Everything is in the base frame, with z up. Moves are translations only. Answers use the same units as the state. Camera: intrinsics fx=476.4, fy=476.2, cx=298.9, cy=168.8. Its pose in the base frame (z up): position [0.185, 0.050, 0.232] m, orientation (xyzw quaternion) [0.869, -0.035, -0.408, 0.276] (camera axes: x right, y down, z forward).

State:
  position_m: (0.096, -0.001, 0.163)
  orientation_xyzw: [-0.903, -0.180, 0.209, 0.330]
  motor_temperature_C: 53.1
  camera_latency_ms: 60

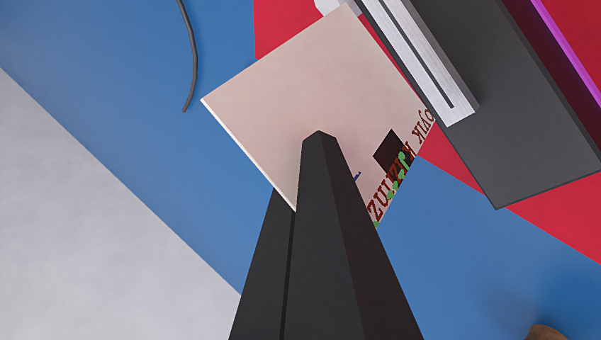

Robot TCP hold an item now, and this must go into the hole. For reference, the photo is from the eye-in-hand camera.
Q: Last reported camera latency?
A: 60 ms
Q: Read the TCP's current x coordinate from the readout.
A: 0.096 m
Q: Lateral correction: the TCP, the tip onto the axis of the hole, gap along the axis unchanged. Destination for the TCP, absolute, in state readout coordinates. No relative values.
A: (0.100, 0.001, 0.162)
